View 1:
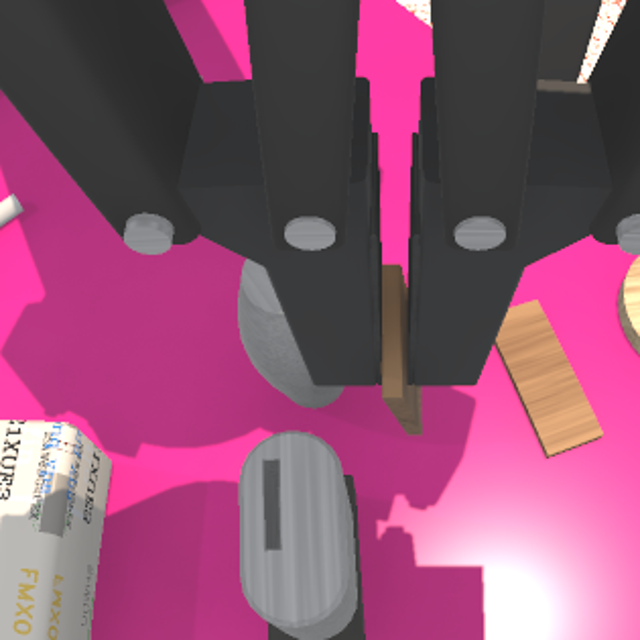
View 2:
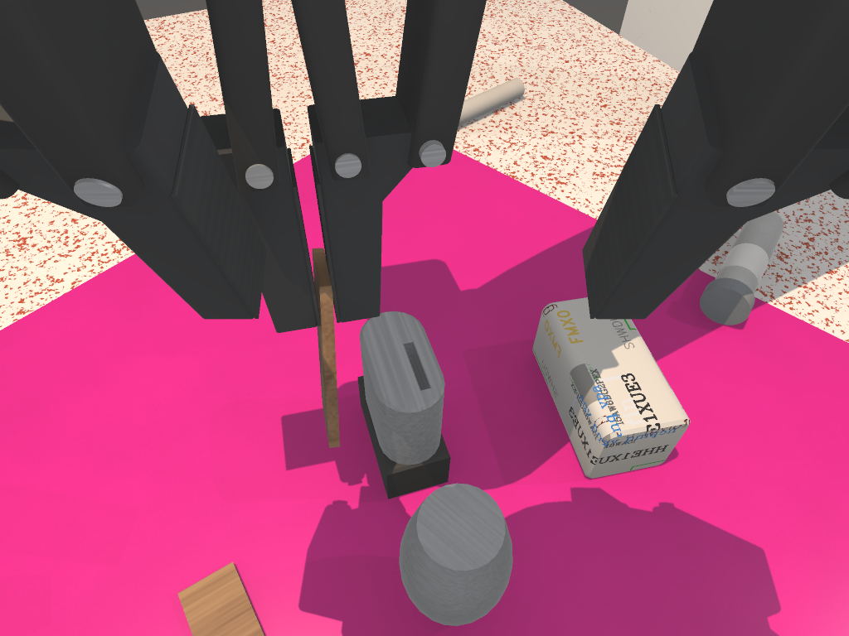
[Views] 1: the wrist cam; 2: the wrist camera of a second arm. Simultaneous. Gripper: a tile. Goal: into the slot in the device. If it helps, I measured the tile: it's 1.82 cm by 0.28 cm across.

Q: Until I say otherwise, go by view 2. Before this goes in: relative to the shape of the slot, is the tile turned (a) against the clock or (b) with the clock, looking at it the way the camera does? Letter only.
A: b
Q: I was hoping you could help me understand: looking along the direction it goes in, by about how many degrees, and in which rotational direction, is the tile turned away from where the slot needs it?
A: 4° clockwise
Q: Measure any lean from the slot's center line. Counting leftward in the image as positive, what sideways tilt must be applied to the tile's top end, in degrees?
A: 3°
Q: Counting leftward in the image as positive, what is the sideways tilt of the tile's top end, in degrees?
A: -3°
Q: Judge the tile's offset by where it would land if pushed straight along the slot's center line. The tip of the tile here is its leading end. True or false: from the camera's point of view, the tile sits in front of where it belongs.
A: True
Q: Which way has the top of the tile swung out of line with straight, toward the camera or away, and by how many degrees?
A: Away from the camera, 15°
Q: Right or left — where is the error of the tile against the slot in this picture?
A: Left
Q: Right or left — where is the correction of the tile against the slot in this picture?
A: Right
